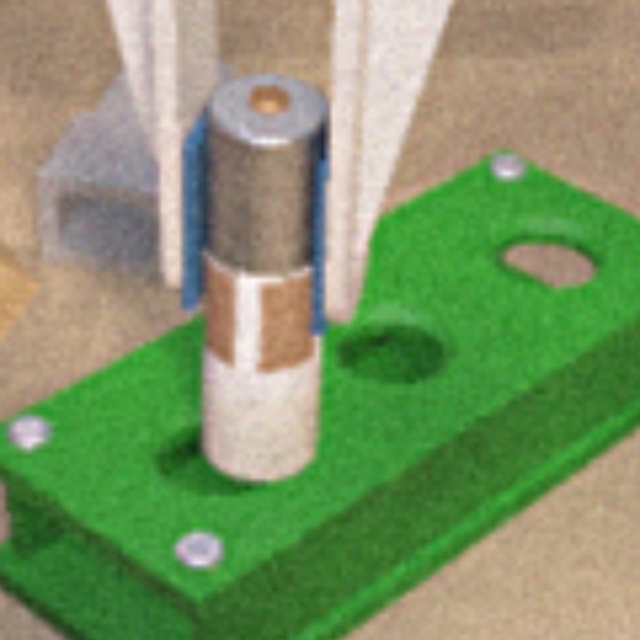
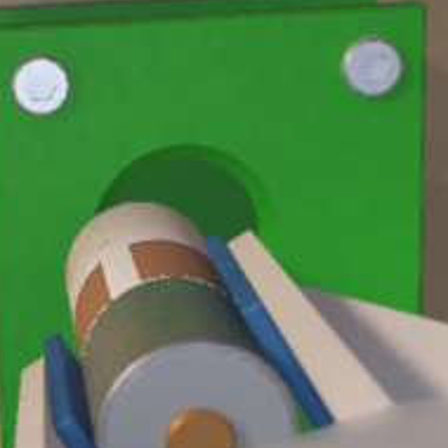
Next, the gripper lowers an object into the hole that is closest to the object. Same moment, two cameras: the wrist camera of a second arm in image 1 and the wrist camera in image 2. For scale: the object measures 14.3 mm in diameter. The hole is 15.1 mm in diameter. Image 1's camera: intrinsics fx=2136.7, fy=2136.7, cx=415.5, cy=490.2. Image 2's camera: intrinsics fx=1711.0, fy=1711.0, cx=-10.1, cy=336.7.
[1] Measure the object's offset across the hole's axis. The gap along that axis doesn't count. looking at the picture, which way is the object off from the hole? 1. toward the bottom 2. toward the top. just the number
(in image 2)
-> 1
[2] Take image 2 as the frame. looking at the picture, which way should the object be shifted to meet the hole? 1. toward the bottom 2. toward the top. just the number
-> 2
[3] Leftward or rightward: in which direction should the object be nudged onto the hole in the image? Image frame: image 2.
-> Rightward
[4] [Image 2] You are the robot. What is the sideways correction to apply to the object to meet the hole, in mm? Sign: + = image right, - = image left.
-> +4.7 mm
